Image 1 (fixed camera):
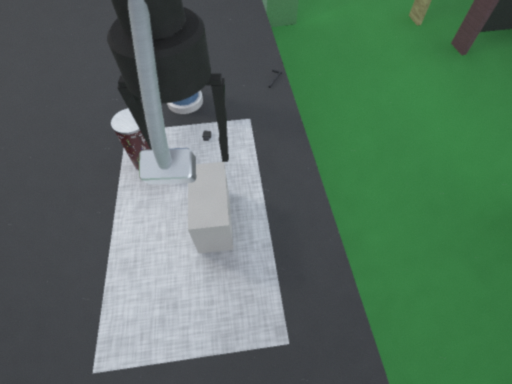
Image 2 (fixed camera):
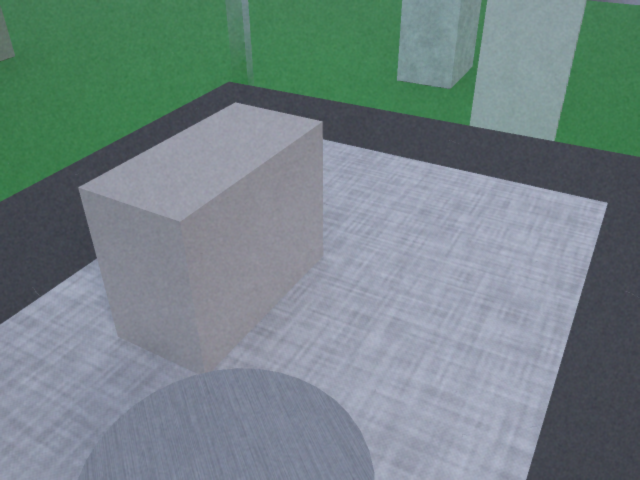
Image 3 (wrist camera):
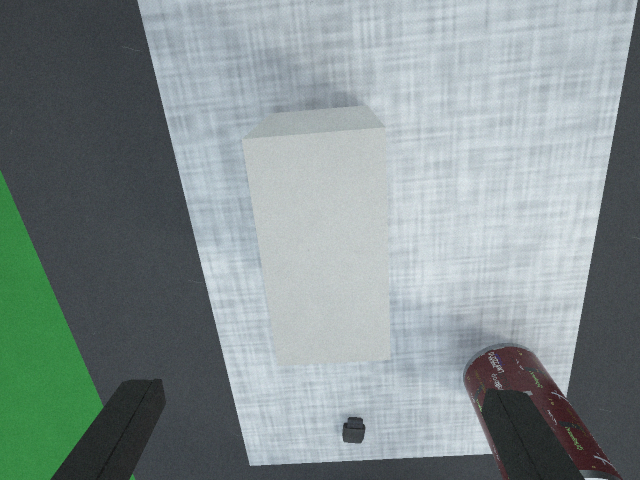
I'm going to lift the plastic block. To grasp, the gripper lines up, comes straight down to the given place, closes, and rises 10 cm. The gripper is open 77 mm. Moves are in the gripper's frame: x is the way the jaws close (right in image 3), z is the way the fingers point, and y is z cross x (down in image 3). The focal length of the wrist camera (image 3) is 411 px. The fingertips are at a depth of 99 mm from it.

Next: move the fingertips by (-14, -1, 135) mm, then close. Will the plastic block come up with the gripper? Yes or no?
No
